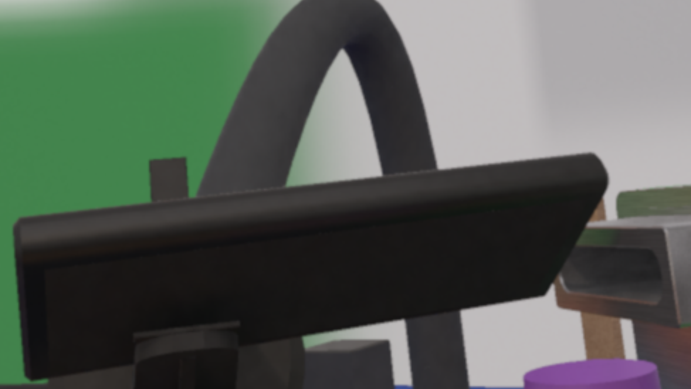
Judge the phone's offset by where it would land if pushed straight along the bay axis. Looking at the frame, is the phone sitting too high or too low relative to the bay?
Too high

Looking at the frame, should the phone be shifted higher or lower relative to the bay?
Lower

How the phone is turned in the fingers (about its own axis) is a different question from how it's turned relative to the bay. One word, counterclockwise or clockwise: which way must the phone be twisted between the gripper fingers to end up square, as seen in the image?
clockwise

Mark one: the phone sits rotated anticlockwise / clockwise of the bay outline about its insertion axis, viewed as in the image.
anticlockwise

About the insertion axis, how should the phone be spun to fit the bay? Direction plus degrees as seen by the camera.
CW 34°

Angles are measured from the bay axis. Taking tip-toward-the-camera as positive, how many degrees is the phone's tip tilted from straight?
-3 degrees

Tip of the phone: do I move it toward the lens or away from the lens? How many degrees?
Toward the lens, 3°

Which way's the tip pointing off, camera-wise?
Away from the camera.
